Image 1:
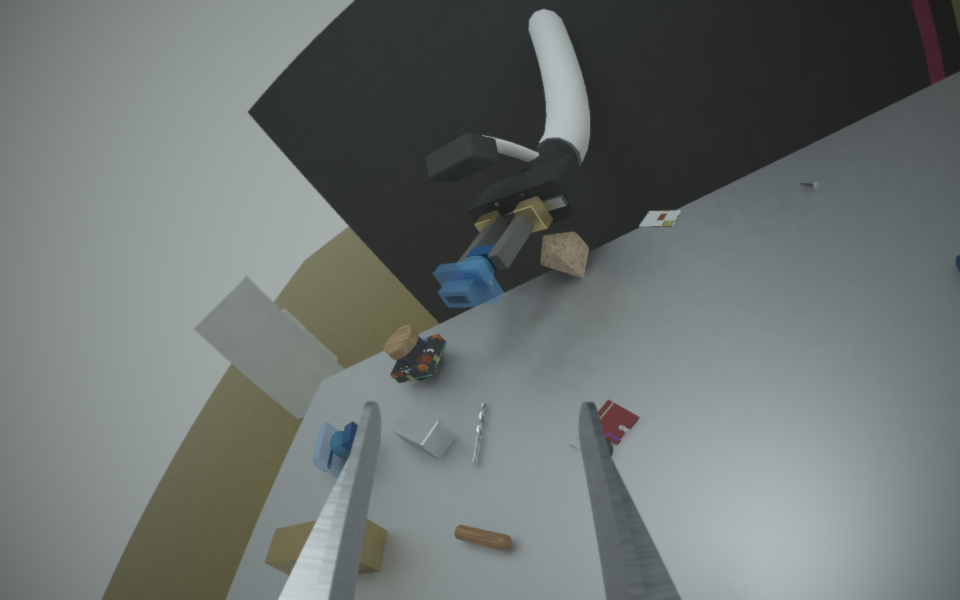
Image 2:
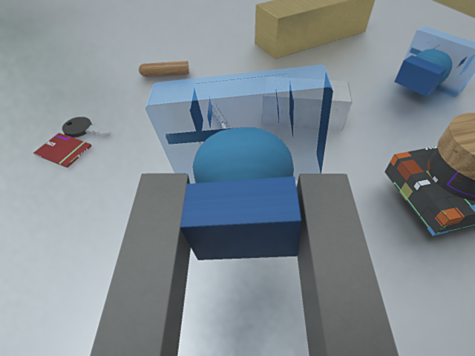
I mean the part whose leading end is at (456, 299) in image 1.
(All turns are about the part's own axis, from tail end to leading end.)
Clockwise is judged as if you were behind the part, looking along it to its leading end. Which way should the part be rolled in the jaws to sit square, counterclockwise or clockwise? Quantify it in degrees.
clockwise, 6°

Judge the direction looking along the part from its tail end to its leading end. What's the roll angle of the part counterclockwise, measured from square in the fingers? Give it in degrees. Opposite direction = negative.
+6

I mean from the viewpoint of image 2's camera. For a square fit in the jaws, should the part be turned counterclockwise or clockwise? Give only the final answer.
clockwise
